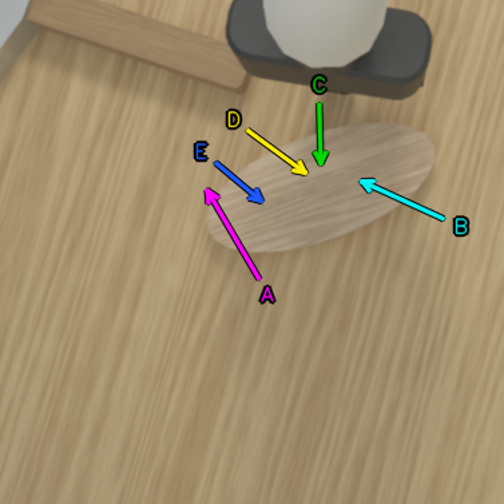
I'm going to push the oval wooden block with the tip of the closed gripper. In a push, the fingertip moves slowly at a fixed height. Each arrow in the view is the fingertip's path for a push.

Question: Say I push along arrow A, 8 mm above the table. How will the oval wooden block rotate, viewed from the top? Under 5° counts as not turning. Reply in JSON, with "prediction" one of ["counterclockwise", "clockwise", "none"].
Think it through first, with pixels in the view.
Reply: The push goes from (258, 278) to (207, 190).
In the view, it goes mostly up.
The center of mass is at (321, 187).
The push's line passes left of the center of mass.
Pushing up, left of the center of mass, turns it clockwise.
Answer: {"prediction": "clockwise"}
